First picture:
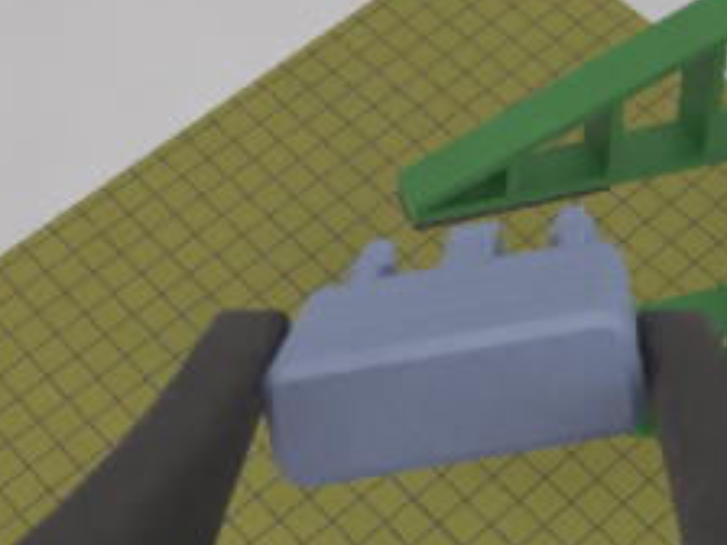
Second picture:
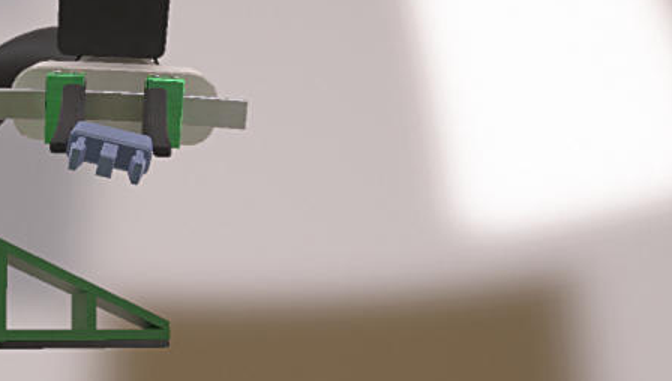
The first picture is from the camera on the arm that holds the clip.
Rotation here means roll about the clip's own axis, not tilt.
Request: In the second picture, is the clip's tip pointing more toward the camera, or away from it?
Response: toward

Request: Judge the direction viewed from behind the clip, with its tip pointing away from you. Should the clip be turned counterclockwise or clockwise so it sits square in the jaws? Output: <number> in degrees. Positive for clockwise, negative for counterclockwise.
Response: 10.8

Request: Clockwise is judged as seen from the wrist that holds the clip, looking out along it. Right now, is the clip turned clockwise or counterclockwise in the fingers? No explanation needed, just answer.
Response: counterclockwise
